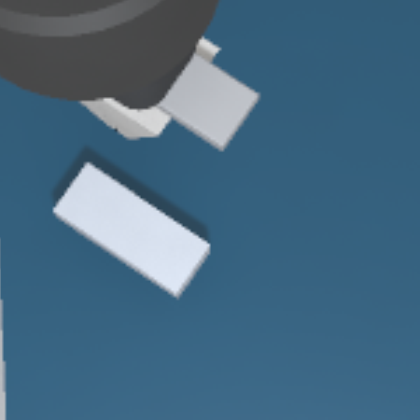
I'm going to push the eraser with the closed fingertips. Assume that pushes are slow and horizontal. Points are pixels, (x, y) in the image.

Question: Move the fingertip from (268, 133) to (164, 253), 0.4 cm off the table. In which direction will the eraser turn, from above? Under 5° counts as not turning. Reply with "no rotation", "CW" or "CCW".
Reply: CW
